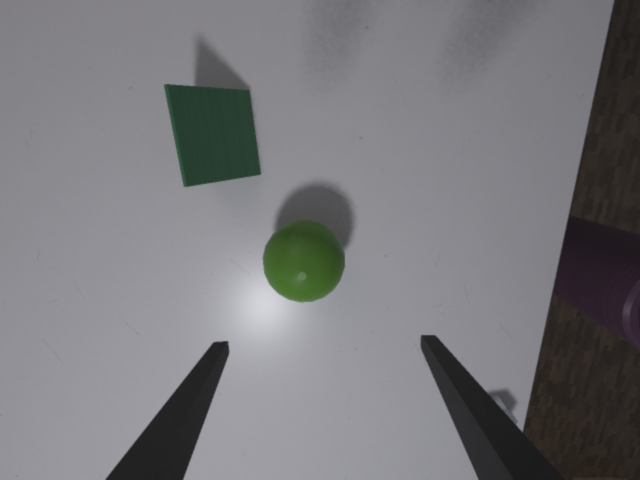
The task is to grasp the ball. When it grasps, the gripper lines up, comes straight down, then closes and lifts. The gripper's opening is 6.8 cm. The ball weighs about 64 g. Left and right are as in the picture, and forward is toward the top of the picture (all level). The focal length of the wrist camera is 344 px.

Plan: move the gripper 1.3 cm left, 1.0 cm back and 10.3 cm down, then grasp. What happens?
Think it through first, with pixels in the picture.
Open fingertips: [250, 270] and [354, 267]
Their height above the table: 5.3 cm
Way in: clear.
The fingers overlap it by 0.6 cm from their tips.
They meet a corner or a slope.
That's too steep for friction to hold.
Answer: It slips out of the fingers as they lift.
